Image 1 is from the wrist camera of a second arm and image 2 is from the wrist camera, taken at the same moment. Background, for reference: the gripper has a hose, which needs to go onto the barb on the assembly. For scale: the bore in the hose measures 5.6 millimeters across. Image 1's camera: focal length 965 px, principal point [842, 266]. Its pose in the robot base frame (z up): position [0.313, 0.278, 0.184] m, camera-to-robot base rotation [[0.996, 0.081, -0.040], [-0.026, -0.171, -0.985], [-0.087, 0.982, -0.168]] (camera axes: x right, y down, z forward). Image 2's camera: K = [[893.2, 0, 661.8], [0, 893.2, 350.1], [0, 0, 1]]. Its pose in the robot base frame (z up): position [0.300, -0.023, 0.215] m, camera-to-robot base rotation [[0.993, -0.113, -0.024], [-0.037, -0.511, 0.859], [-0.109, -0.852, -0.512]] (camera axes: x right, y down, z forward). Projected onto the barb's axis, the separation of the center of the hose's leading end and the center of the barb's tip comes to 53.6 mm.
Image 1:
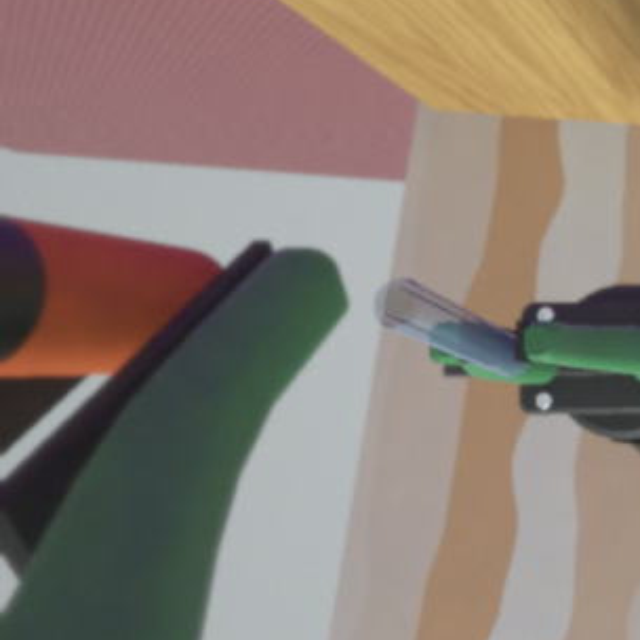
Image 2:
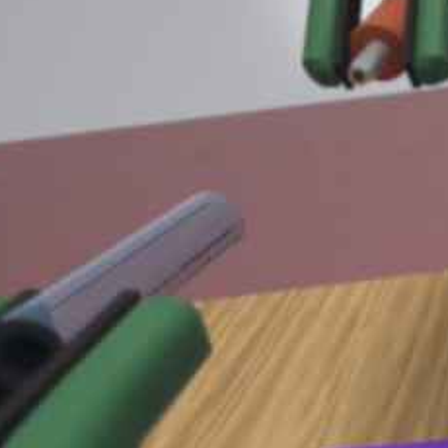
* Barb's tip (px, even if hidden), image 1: [269, 317]
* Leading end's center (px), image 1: [397, 302]
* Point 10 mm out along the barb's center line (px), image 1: [314, 321]
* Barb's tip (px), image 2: [358, 76]
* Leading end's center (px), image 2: [215, 219]
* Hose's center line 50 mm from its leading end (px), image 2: [36, 352]
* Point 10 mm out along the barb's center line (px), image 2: [344, 92]
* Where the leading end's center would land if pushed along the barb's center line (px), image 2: [318, 102]
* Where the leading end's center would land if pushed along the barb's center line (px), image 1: [194, 274]

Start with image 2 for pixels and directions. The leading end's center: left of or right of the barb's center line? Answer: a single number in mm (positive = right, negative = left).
-9.3

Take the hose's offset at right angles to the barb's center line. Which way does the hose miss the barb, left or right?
left

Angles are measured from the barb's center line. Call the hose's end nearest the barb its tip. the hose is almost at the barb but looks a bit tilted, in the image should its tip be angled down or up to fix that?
its tip should be angled up.

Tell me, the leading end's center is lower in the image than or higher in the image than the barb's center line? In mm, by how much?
Lower, 5.4 mm

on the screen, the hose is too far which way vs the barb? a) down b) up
a
